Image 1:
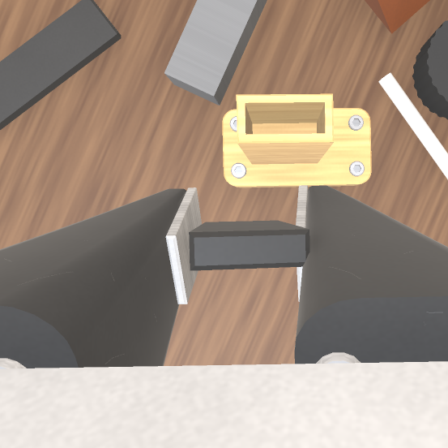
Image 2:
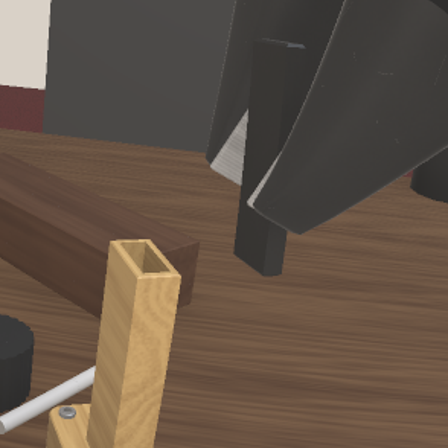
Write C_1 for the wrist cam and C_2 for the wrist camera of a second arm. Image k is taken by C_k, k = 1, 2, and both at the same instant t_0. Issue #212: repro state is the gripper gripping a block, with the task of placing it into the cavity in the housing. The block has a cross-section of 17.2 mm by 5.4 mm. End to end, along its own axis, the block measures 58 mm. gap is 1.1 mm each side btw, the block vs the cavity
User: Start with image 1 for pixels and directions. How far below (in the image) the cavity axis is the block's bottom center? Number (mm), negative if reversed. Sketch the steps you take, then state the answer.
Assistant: Bottom at x=242, y=232, cavity at x=285, y=118
Gap along the axis ≈ 0.9 mm
Pushed straight in, it lands at x=242, y=232
Its miss has a component of 114.2 px down in the image
Scale that way ≈ 4.15 px/mm
Offset = 114.2 / 4.15 = 27.5 mm
So: 27.5
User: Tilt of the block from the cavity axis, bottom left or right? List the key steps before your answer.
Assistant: Bottom at x=242, y=232
50 mm back along its center line: x=249, y=246
If it were straight, that would be at x=219, y=245
The difference has a component of 29.4 px right
At about 6.5 px/mm, that's 29.4 / 6.5 = 4.5 mm
Its top leans asin(4.5 / 50) = 5° that way, so its bottom points left
So: left
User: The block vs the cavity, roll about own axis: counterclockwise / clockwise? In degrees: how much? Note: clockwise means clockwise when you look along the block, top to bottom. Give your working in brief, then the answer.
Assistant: Across its bottom, its midline runs from x=209, y=233 to x=274, y=231
Matched to the cavity, that would run from x=209, y=233 to x=274, y=231
So it's rolled about 0°
So: 0°
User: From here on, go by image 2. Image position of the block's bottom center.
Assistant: x=256, y=266
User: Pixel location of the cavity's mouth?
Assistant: x=144, y=256
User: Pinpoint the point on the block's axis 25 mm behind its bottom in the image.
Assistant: x=267, y=171
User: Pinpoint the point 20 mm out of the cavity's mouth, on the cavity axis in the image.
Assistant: x=153, y=184
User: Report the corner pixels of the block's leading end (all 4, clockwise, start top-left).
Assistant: x=236, y=256, x=249, y=256, x=277, y=275, x=263, y=276
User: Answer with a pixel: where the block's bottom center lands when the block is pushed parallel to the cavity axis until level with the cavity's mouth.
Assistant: x=255, y=269
